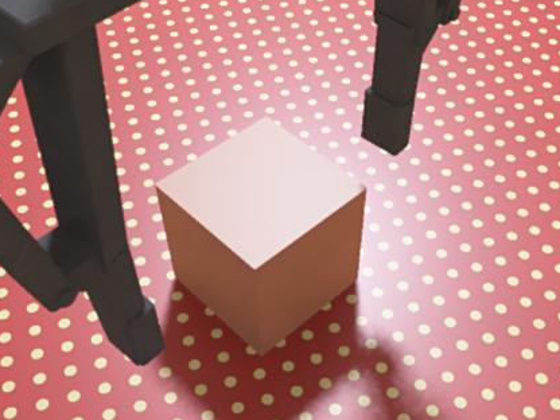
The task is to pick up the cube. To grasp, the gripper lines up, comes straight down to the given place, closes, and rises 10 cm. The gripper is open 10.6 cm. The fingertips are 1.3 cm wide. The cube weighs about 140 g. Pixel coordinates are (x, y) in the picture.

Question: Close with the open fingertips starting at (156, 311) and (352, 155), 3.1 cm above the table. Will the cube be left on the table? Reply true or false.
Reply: false
